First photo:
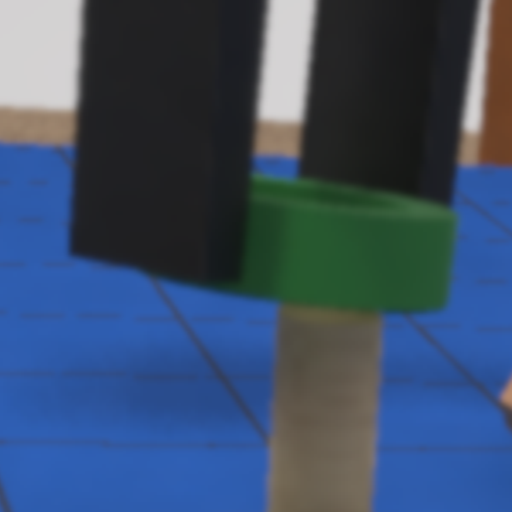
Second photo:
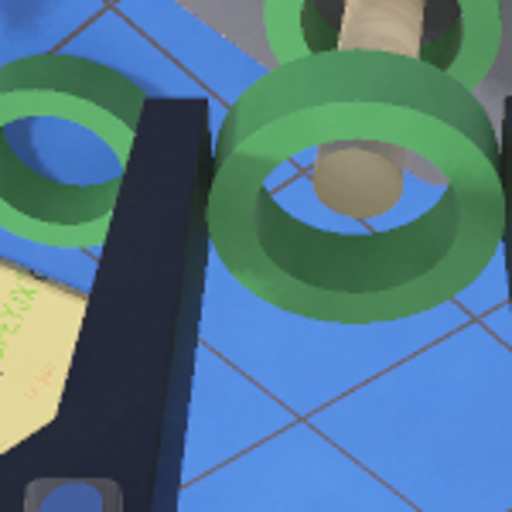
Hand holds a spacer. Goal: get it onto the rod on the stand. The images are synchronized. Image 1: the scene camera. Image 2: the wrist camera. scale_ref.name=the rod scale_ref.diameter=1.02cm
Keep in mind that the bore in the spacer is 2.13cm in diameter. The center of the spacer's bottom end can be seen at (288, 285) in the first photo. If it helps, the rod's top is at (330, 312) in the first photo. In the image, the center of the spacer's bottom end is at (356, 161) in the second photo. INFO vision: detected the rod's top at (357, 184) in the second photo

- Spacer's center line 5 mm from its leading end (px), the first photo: (294, 233)
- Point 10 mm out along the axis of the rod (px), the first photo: (335, 206)
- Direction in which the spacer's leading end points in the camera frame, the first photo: [-0.14, 0.95, 0.29]
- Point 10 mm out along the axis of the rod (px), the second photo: (347, 249)
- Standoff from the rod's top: 1.7 mm
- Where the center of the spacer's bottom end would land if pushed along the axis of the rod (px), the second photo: (358, 150)
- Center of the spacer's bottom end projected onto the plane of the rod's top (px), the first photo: (287, 303)
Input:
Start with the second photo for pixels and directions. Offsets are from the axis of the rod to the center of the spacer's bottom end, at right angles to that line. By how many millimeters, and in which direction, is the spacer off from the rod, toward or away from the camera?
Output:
4.8 mm toward the camera
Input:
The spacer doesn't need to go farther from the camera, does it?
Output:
Yes, it does.
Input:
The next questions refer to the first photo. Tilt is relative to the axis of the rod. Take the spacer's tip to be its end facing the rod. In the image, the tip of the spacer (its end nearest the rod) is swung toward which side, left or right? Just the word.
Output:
left
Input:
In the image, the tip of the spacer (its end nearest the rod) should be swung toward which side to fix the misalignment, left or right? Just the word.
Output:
right
